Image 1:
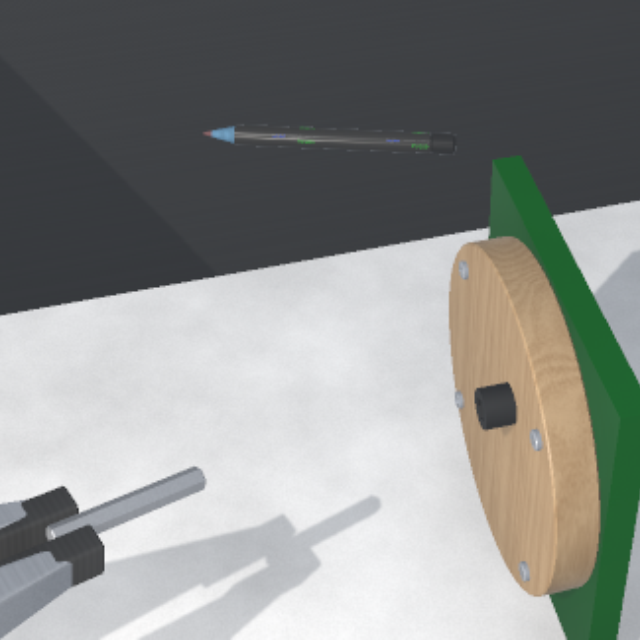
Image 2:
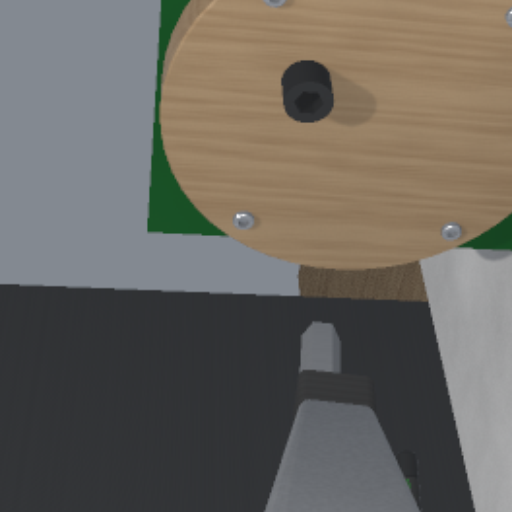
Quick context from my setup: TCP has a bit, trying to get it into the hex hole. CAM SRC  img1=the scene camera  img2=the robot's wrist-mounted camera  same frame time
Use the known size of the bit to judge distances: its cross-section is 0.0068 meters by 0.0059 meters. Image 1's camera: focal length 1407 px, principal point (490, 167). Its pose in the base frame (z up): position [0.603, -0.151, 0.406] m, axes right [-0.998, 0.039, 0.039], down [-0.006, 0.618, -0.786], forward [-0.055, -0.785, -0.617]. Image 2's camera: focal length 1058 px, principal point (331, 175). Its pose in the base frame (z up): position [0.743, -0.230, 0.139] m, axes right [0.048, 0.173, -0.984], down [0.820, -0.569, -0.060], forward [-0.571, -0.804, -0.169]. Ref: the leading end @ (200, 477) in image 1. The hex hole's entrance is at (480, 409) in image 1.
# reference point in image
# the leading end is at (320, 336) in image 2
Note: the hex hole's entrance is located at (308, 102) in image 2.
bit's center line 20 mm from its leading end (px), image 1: (131, 505)
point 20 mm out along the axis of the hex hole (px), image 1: (413, 423)
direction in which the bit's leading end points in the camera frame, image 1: [0.77, -0.24, 0.58]
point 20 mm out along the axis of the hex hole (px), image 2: (315, 155)
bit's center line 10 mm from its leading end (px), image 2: (320, 364)
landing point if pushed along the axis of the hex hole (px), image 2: (292, 73)
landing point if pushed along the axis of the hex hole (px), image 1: (489, 417)
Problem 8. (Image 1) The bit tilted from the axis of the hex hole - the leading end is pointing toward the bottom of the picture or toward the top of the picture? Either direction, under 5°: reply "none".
up
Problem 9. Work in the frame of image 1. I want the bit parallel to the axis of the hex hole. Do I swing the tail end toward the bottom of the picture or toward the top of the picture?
up
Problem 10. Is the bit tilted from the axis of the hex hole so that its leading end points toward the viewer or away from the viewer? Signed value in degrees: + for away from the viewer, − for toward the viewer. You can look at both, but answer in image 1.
20.0
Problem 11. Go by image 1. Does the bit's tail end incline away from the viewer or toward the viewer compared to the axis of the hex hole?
toward
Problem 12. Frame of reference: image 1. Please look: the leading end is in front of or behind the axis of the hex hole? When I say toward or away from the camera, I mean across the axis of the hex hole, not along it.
in front
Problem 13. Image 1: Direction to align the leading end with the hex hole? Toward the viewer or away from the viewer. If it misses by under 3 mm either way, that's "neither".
away
